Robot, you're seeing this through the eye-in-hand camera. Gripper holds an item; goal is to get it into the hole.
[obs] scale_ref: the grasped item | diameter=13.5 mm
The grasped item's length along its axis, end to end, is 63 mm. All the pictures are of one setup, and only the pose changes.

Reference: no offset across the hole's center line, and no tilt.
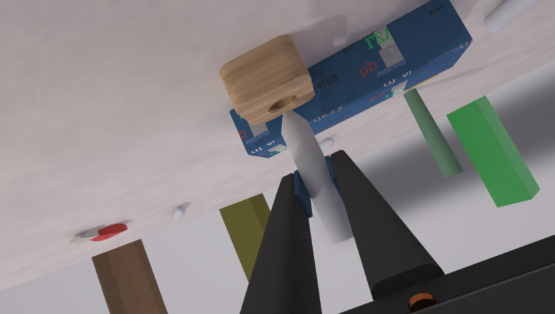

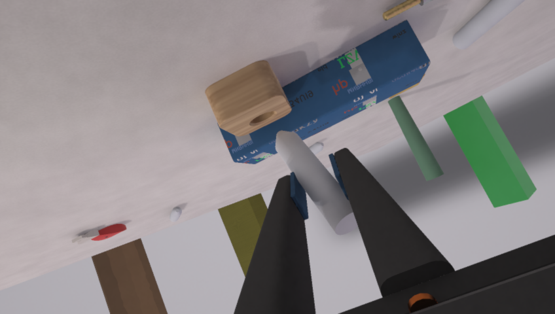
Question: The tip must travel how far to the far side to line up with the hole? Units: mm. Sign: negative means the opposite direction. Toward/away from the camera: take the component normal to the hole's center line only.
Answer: +1.4
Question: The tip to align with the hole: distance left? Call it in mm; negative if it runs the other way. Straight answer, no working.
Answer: +4.9
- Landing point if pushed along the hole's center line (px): (271, 114)

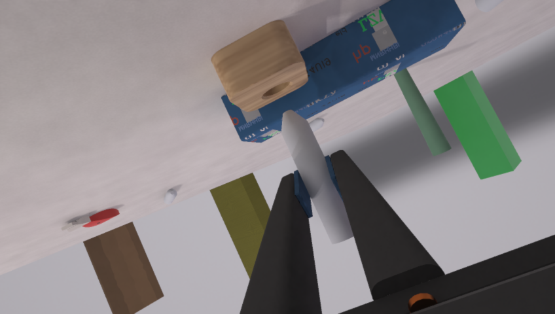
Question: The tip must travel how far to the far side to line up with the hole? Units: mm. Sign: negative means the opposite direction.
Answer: -2.3
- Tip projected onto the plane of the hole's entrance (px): (277, 92)

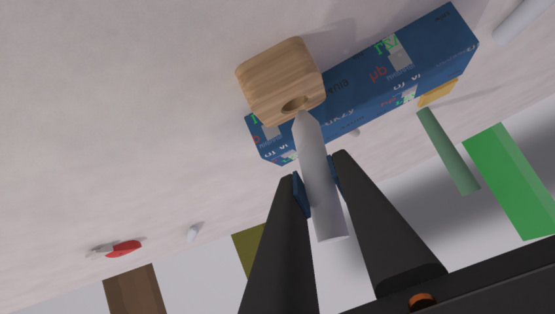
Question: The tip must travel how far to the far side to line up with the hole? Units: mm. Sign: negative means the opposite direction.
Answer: -1.8
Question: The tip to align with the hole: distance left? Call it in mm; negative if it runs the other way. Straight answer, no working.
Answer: +1.0
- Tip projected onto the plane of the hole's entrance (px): (298, 105)
